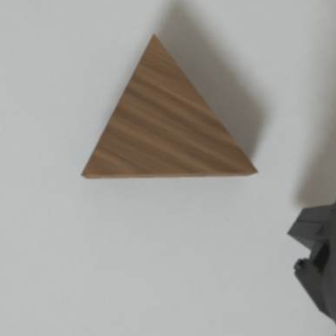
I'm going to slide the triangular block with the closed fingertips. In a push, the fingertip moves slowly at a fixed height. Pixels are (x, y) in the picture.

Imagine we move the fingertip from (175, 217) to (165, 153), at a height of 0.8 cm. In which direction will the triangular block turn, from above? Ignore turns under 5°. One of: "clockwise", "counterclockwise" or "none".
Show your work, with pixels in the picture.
In the picture, it goes mostly up.
The center of mass is at (163, 130).
The push's line passes through the center of mass.
Pushing up, through the center of mass, slides it with almost no turn.
Answer: none
